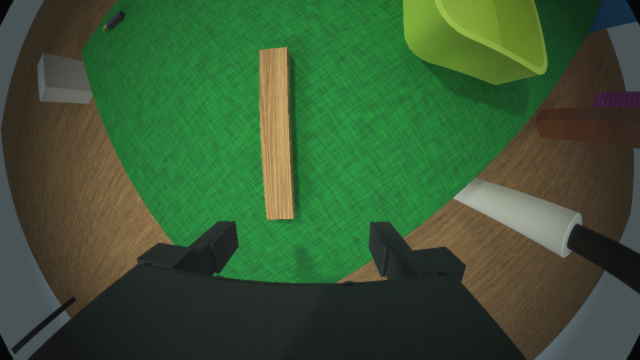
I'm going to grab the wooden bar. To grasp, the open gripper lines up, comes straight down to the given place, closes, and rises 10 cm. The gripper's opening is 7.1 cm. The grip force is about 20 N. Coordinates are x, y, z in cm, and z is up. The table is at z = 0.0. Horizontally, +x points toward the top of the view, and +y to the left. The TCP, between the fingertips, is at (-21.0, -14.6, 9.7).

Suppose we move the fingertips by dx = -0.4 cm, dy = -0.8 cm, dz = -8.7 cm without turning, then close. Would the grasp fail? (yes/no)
yes

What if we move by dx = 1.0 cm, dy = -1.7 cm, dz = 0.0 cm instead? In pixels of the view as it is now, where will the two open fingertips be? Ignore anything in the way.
(265, 218) and (401, 216)

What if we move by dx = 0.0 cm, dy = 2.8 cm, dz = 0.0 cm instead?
(195, 230) and (316, 235)

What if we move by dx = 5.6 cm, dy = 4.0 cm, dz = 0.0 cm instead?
(168, 134) and (290, 125)

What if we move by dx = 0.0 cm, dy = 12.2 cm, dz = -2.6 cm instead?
(126, 208) and (186, 213)
